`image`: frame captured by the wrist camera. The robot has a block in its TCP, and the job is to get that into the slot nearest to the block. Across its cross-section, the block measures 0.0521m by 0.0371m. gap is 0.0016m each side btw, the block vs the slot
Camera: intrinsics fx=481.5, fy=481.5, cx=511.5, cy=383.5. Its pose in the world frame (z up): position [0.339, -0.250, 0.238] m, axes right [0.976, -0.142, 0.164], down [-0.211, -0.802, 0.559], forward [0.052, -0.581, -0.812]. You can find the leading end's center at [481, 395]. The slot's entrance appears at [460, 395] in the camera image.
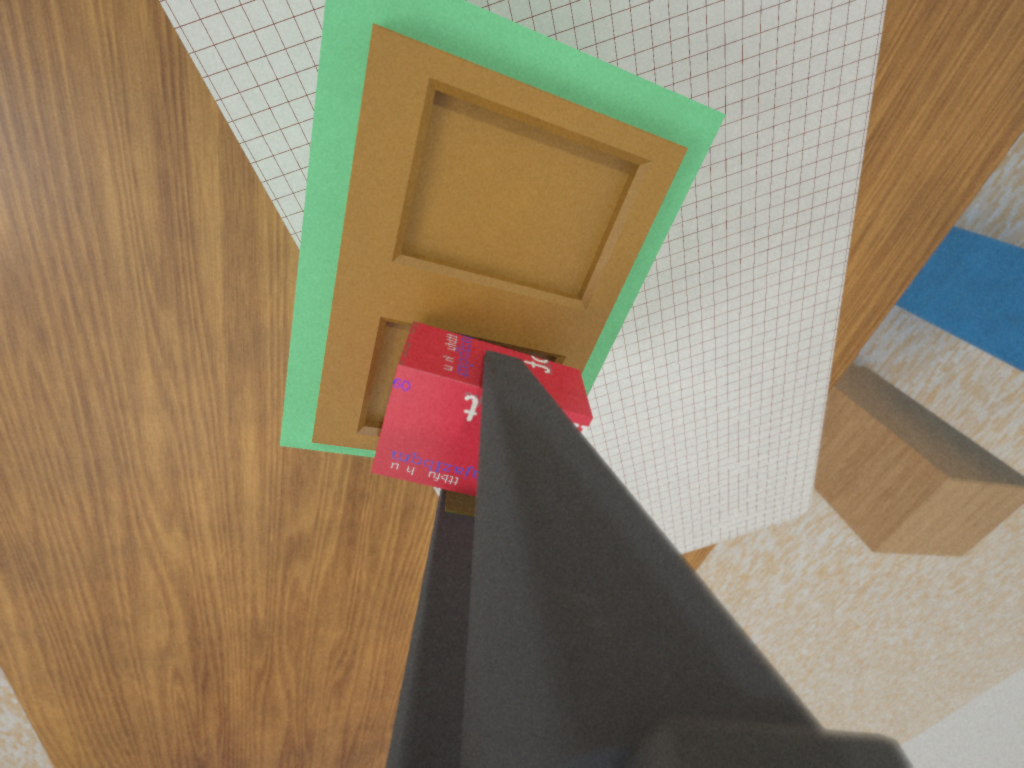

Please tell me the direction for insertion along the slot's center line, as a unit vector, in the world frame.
[0.00, 0.00, -1.00]
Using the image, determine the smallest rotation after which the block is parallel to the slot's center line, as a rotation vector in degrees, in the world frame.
[3, 8, 0]
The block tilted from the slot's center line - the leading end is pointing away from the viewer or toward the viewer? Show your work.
Leading end at [481, 395]
20 mm back along its center line: [478, 434]
If it were straight, that would be at [488, 436]
The difference has a component of 2.4 px toward the viewer
At about 2.69 px/mm, that's 2.4 / 2.69 = 0.9 mm
Its rear end leans asin(0.9 / 20) = 3° that way, so its leading end points away from the viewer
Answer: Away
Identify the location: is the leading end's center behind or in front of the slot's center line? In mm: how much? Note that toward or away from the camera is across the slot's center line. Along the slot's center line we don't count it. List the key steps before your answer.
Leading end at [481, 395], slot at [460, 395]
Gap along the axis ≈ 6.2 mm
Pushed straight in, it lands at [478, 384]
Its miss has a component of 8.0 px toward the viewer
Scale that way ≈ 2.49 px/mm
Offset = 8.0 / 2.49 = 3.2 mm
Answer: In front, 3.2 mm
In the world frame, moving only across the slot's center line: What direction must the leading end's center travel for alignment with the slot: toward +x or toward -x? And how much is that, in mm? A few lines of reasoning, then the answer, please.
Move to the right ≈ -6.7 mm, along [1.00, -0.06, 0.00]
Move away from the viewer ≈ 3.2 mm, along [-0.06, -1.00, 0.00]
x: -6.7 × 1.0 + 3.2 × -0.06 = -6.9 mm
Answer: -x, 6.9 mm
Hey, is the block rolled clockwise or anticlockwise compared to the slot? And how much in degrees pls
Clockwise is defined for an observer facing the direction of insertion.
Clockwise, 1°
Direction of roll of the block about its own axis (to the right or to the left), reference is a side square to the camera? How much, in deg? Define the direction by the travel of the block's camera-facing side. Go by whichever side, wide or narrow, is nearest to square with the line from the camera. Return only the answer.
Right, 15°
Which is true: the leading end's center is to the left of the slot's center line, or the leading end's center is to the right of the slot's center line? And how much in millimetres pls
Right, 6.7 mm
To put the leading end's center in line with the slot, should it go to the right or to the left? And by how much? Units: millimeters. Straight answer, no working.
Left, 6.7 mm
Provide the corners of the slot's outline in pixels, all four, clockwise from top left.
[386, 324], [558, 360], [518, 451], [363, 430]
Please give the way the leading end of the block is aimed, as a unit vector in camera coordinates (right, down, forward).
[-0.02, -0.54, 0.84]
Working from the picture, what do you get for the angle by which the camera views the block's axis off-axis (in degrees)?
34°
